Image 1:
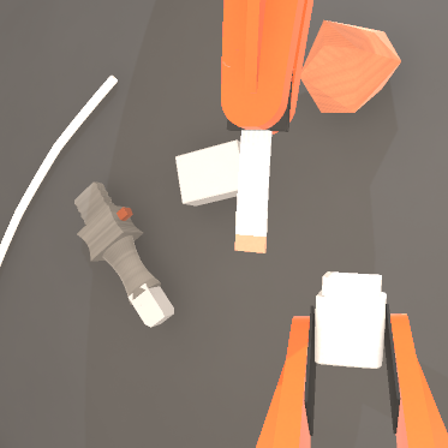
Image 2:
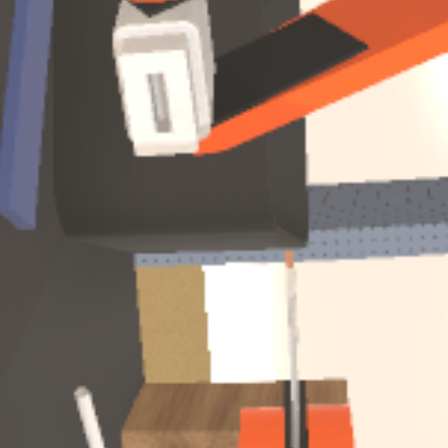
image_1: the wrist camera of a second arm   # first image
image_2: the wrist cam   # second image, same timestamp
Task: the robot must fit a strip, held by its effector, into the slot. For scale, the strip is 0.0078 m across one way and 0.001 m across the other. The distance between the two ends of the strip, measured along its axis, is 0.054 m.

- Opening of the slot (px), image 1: (353, 276)
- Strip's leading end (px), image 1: (250, 251)
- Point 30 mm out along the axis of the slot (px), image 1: (358, 163)
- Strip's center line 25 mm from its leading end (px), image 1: (255, 148)
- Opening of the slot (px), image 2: (159, 104)
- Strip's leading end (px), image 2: (290, 273)
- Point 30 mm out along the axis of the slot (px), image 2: (140, 241)
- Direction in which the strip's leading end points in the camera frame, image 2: [-0.01, -0.40, 0.92]
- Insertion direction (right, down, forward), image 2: [-0.02, -0.40, 0.92]
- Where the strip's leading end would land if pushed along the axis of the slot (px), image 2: (289, 243)
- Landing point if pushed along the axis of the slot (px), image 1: (249, 278)

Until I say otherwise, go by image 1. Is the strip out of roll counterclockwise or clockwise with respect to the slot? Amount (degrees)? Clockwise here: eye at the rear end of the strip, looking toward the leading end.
Clockwise, 1°

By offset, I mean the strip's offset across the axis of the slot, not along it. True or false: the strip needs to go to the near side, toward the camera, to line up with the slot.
False

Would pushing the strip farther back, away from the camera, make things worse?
No

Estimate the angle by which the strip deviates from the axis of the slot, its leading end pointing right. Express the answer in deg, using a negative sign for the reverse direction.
0

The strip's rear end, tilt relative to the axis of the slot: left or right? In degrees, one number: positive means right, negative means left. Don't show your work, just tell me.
0
